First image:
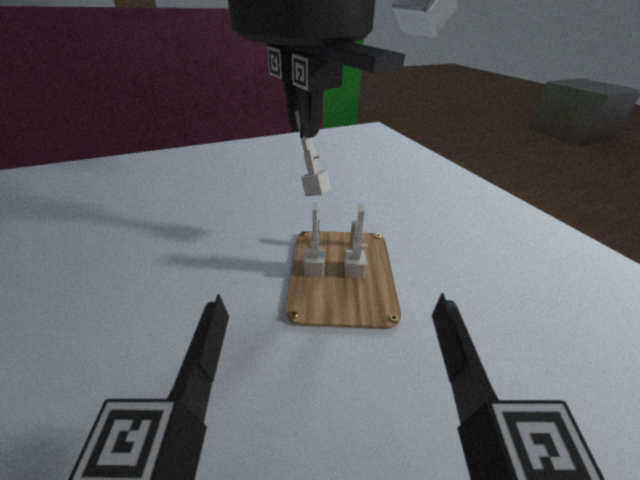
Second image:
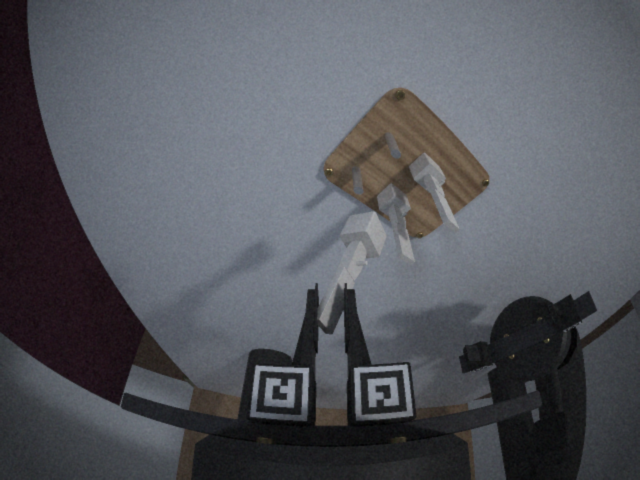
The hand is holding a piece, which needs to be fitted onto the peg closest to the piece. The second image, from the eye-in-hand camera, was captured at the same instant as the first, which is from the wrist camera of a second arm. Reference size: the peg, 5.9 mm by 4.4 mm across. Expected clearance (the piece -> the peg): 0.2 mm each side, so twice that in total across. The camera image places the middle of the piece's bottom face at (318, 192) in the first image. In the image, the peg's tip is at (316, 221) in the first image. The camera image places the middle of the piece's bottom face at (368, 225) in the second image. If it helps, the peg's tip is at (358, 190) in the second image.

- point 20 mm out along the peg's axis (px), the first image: (317, 198)
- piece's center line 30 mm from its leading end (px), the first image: (308, 149)
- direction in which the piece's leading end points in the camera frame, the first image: [0.21, 0.91, 0.37]
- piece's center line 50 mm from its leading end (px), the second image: (326, 317)
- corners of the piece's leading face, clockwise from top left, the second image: (348, 215), (375, 210), (387, 236), (362, 239)
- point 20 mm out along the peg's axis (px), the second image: (360, 214)
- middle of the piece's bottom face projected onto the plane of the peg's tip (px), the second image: (364, 192)
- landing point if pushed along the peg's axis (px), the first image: (317, 223)

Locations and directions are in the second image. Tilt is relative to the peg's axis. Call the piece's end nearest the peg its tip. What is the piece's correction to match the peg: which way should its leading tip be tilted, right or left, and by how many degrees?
Left, 20 degrees

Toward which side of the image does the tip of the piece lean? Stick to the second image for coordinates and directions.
Right

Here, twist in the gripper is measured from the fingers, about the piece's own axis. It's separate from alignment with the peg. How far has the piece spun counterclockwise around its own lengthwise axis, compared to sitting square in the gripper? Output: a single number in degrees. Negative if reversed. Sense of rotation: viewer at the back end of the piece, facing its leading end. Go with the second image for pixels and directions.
29

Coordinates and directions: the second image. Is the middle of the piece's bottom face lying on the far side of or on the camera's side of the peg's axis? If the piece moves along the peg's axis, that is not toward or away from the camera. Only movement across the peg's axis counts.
far side

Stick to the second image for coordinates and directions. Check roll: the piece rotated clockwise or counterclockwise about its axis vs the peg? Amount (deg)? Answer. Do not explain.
clockwise, 23°

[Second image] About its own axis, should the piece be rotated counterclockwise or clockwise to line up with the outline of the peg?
counterclockwise

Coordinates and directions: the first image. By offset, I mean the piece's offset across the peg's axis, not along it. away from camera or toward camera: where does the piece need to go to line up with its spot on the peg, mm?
away from camera, 3.4 mm

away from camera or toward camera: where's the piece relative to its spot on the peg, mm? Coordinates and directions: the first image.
toward camera, 3.4 mm
